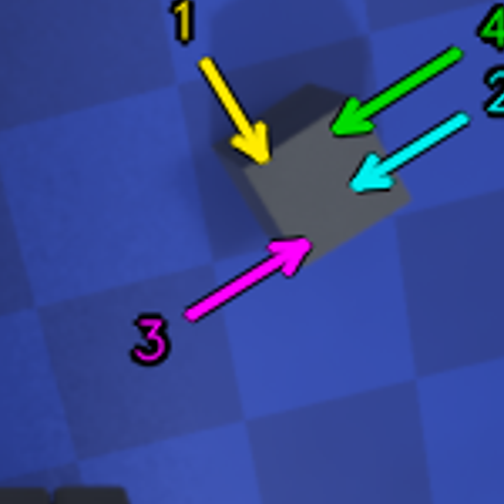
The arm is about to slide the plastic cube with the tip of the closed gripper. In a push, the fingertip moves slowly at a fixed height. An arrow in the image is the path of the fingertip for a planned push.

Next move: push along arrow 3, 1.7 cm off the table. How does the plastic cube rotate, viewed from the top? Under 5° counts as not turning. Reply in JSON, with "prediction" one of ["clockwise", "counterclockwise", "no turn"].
{"prediction": "counterclockwise"}
